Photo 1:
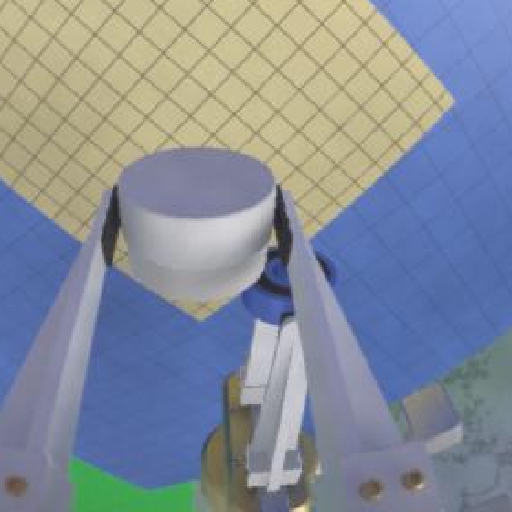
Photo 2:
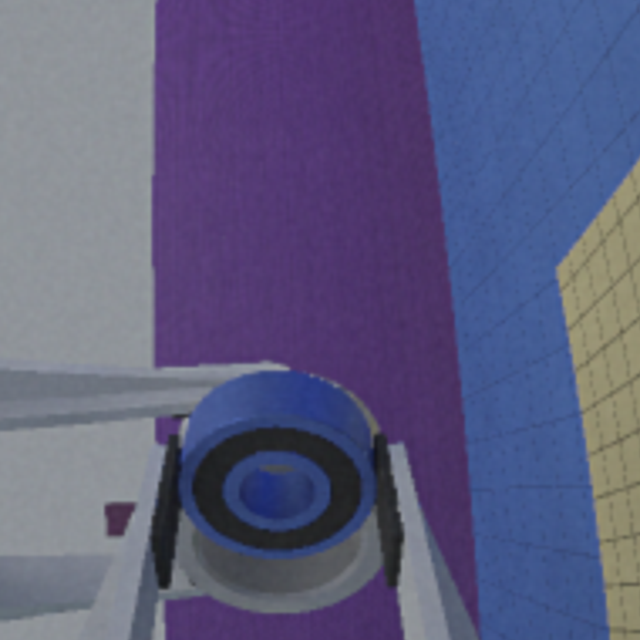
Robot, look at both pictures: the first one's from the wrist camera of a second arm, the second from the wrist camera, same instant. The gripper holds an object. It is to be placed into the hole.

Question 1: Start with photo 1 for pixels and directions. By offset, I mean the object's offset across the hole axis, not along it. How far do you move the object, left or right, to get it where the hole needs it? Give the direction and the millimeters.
34 mm left
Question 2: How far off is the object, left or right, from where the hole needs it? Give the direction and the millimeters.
34 mm right
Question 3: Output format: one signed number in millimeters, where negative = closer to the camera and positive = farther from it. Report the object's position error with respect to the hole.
4
